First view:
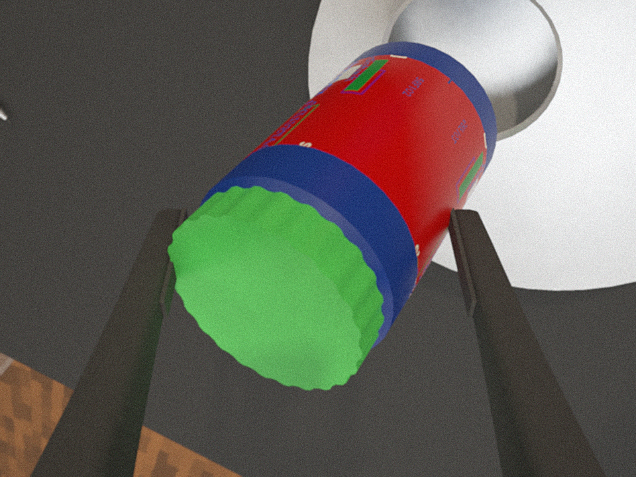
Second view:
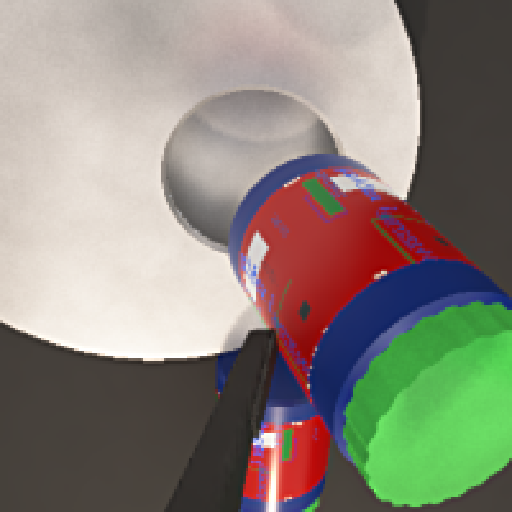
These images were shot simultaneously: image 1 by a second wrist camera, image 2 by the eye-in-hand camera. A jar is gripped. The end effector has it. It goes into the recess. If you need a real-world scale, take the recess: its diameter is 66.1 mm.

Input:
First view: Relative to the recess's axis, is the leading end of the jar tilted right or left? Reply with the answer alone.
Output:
right

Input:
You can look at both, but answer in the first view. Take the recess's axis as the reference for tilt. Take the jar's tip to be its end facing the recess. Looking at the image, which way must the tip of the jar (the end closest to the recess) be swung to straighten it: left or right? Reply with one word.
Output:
left
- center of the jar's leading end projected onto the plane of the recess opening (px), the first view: (440, 62)
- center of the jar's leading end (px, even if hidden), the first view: (414, 121)
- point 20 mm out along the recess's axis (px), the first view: (457, 91)
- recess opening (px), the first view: (467, 67)

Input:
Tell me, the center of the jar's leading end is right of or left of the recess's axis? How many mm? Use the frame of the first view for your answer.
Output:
10.1 mm left

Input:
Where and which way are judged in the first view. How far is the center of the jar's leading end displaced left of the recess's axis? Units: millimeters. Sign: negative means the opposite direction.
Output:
+10.1
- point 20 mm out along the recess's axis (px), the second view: (268, 203)
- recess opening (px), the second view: (258, 179)
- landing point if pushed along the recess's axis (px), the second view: (285, 175)
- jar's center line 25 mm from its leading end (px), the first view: (383, 158)
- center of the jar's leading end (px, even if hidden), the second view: (312, 235)

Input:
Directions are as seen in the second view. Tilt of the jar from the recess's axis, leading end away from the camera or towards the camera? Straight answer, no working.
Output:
towards

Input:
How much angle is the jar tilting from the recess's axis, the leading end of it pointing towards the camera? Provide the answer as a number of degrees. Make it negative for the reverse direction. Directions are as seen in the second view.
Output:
+2.5
